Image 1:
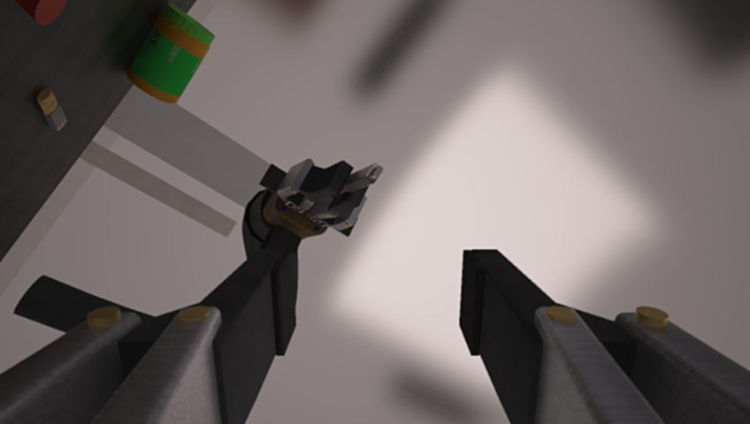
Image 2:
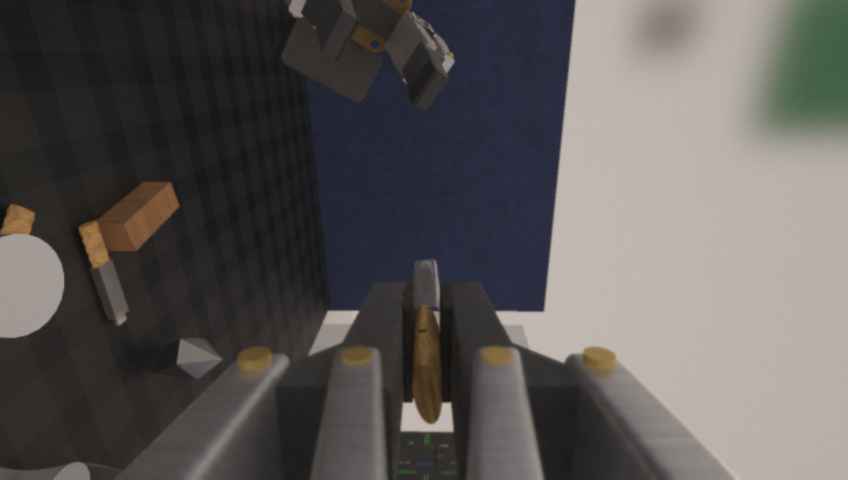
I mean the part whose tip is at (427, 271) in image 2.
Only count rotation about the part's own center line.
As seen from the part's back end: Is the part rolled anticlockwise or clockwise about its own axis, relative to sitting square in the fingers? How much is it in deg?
Anticlockwise, 8 degrees

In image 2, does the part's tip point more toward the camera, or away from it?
Away
